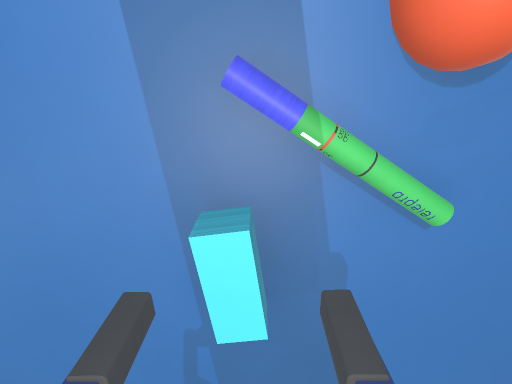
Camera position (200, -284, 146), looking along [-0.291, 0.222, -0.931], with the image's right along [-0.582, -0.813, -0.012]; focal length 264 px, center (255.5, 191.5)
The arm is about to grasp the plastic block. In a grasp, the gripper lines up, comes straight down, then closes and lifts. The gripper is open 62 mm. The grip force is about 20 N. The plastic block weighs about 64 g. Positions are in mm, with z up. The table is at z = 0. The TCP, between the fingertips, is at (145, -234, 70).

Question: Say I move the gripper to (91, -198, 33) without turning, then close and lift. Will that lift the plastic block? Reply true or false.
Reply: false

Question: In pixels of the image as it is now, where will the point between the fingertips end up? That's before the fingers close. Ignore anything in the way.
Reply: (247, 340)

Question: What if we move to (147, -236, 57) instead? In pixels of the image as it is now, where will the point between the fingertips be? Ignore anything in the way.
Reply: (238, 272)

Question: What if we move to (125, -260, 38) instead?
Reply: (308, 255)
